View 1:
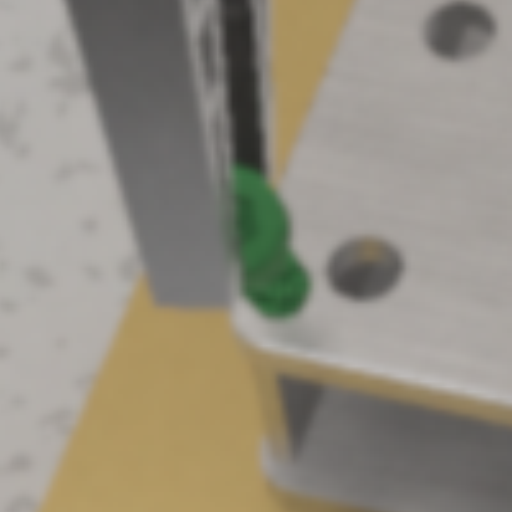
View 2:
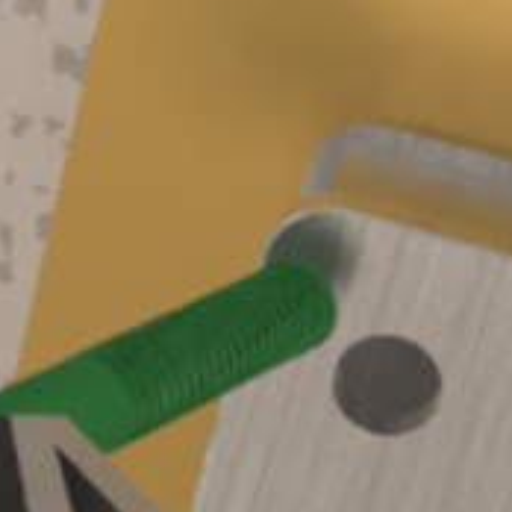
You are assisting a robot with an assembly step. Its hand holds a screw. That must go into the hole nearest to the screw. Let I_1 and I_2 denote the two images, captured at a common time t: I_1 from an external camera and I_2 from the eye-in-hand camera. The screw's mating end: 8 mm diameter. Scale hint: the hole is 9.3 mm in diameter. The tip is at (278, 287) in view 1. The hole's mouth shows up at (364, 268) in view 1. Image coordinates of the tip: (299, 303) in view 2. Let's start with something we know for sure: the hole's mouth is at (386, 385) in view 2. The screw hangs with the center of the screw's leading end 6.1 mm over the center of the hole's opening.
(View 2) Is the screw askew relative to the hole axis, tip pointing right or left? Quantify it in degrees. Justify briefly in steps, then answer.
Tip at (299, 303)
20 mm back along its center line: (152, 374)
If it were straight, that would be at (264, 382)
The difference has a component of 110.6 px left
At about 13.24 px/mm, that's 110.6 / 13.24 = 8.4 mm
Its rear end leans asin(8.4 / 20) = 25° that way, so its tip points right
Final answer: Right, 25°

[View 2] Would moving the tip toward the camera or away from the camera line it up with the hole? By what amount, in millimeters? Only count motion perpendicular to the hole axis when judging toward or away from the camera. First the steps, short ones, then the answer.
View 2: tip at (299, 303), hole at (386, 385)
View 1: tip at (278, 287), hole at (364, 268)
Let g be the gap along the axis, d the offset away from view 2's camera, and s the offset to the right in view 2
s ≈ -9.1 mm
In view 2 it looks -4.8 mm out along the axis: 0.35 g + 0.94 d + 0.07 s = -4.8
In view 1 it looks -0.4 mm out along the axis: 0.57 g - 0.4 d + 0.72 s = -0.4
Solving: g = 6.1 mm, d = -6.7 mm
Final answer: Away, 6.7 mm

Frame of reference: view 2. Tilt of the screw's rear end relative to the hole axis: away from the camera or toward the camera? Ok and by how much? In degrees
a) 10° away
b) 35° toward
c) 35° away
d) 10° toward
a

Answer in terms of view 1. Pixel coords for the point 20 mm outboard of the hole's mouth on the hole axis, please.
(348, 171)

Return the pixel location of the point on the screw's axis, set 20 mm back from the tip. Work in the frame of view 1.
(260, 265)

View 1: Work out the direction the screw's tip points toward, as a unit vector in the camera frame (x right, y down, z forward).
[0.02, 0.23, 0.97]

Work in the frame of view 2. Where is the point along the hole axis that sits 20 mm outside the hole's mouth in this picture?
(363, 471)

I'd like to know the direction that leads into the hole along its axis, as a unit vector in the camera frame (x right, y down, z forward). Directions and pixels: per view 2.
[0.32, -0.28, 0.91]

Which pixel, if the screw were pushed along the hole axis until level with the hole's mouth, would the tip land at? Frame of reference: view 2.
(308, 282)

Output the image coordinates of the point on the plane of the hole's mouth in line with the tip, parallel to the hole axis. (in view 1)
(284, 316)

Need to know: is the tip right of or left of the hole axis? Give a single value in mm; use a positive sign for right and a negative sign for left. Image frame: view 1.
-10.4

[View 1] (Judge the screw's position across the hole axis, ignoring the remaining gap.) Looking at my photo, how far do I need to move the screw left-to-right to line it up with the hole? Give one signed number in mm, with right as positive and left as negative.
+10.4 mm
